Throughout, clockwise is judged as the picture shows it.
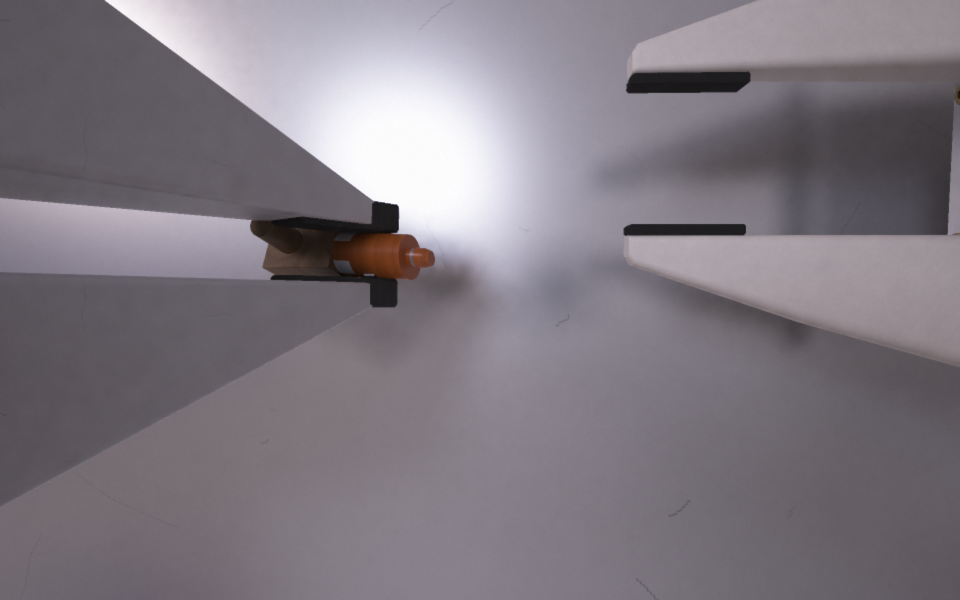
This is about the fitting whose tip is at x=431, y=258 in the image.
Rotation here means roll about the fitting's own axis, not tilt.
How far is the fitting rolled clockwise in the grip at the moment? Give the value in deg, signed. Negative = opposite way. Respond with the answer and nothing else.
18

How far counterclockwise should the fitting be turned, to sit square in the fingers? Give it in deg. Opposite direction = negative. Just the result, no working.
18
